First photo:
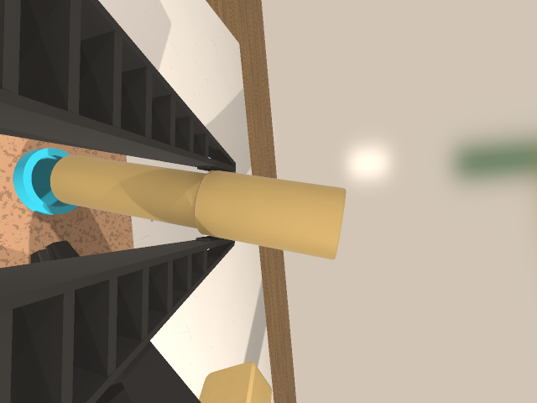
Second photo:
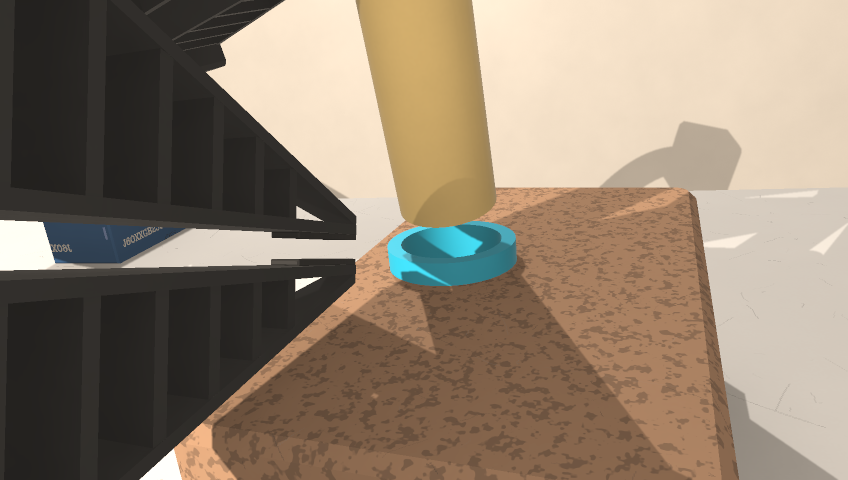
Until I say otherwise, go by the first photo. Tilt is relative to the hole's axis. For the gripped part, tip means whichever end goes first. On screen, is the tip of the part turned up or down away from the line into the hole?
up
